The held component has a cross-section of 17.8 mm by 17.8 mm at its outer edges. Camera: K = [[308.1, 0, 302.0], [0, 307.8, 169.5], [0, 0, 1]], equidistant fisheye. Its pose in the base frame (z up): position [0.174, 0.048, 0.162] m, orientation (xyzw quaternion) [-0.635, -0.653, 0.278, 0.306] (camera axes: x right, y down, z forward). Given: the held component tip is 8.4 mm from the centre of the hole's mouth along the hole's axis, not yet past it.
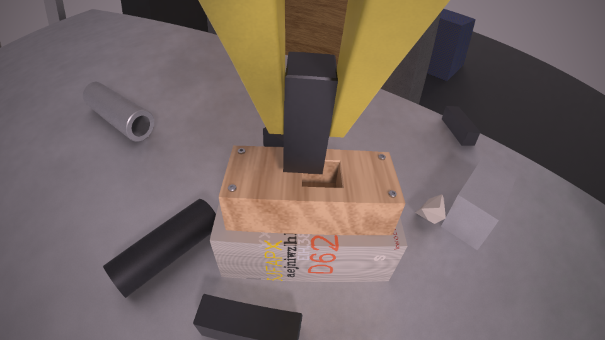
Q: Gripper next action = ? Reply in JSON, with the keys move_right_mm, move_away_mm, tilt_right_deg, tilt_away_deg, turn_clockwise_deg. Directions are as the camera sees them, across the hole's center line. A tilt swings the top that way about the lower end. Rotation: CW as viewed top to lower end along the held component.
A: {"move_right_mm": 9.3, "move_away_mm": 1.3, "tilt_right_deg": -1, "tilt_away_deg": 9, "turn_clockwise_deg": -1}
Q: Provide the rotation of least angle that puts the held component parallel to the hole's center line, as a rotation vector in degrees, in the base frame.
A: [1, -10, 0]
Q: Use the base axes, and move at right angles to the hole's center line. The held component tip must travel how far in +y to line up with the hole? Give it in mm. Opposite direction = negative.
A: 9
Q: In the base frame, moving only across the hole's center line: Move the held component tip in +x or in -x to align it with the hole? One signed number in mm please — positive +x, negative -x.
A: -1
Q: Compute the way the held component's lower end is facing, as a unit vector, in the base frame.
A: [-0.17, -0.01, -0.99]
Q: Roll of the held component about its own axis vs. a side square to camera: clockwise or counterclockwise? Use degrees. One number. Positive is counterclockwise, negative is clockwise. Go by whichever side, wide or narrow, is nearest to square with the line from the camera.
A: 2
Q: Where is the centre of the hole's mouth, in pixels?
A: [321, 172]
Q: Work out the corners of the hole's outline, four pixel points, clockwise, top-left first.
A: [302, 159], [339, 161], [342, 187], [301, 185]
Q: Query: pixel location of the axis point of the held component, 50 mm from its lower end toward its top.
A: [311, 67]
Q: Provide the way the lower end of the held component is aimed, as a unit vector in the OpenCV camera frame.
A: [-0.06, 0.63, 0.77]
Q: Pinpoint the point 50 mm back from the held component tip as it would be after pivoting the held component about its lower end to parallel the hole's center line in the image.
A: [309, 57]
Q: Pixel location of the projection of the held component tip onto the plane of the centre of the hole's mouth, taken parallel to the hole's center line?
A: [302, 172]
